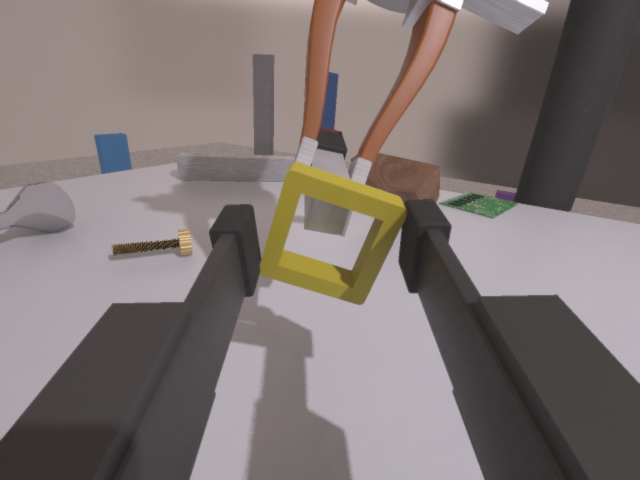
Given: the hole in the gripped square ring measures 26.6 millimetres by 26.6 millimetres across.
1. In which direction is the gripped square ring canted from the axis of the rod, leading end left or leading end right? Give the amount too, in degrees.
4 degrees right

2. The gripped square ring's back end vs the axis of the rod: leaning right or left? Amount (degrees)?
4 degrees left

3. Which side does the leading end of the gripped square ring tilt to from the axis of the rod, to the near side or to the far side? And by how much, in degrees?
6 degrees to the far side
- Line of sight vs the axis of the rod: 28 degrees
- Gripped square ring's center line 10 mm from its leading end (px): x=328, y=242
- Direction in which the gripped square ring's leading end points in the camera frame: [0.05, -0.45, 0.89]
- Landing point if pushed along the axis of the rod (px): x=329, y=224

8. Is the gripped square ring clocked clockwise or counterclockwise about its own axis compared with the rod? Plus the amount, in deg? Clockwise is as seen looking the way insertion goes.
6 degrees clockwise
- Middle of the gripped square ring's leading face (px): x=329, y=229
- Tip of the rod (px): x=329, y=216
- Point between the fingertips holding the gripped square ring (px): x=329, y=234

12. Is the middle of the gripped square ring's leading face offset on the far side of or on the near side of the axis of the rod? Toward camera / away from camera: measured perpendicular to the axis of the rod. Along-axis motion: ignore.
Far side

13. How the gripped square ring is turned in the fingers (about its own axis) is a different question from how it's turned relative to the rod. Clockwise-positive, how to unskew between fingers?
-20°
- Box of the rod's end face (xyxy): [308, 197, 351, 234]
